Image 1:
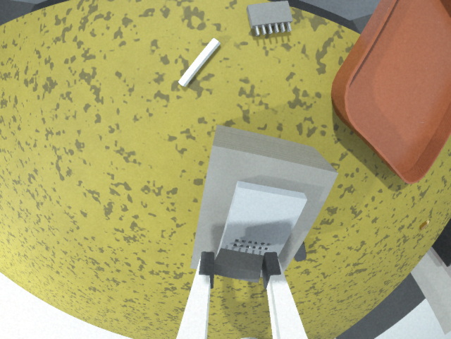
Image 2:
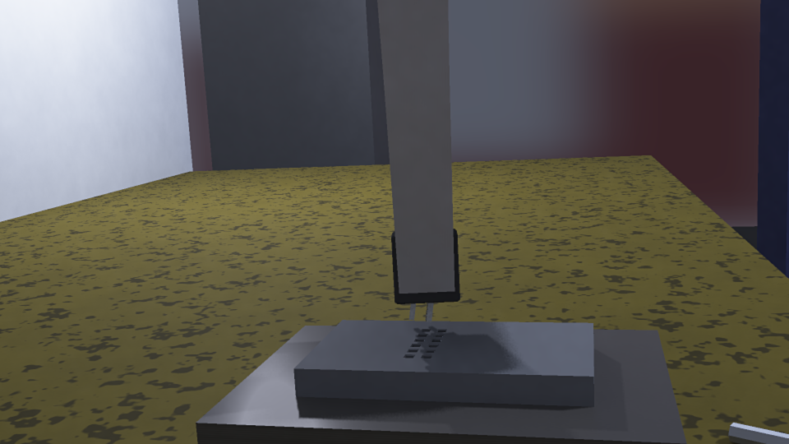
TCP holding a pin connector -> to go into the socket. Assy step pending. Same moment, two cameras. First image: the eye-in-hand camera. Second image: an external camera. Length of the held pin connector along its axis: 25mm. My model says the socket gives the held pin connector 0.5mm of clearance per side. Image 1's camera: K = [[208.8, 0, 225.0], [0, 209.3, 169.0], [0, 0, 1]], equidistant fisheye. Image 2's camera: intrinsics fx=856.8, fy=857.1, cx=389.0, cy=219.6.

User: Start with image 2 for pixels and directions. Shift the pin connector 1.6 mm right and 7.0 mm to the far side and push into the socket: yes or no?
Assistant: No. That move goes the wrong way. Tilt the pin connector's tail end 9° left and 14° to the near side, pivoting on its leading end. Roll it 11° clockwise, as seen from its tail end. Shift the pin connector 1.6 mm right and 7.0 mm to the near side. Then push it straight in.
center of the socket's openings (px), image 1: (252, 245)
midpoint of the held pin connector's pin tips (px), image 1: (243, 251)
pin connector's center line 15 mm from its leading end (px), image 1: (239, 264)
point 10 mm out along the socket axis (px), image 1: (253, 254)
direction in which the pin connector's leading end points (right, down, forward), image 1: [0.26, -0.28, 0.93]
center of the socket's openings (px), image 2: (426, 342)
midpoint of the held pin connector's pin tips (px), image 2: (420, 319)
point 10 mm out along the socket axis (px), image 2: (424, 310)
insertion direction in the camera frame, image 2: [0.05, 0.99, 0.16]
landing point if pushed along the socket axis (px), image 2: (420, 336)
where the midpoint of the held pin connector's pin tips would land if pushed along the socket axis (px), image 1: (242, 246)

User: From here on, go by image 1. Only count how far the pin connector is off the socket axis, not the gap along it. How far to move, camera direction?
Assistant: 0.6 mm toward the camera.

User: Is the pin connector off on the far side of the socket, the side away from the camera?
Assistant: Yes

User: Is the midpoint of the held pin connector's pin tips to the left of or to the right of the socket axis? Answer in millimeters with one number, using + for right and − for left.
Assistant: -7.2

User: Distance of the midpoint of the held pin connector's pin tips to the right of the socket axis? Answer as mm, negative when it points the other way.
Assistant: -7.2
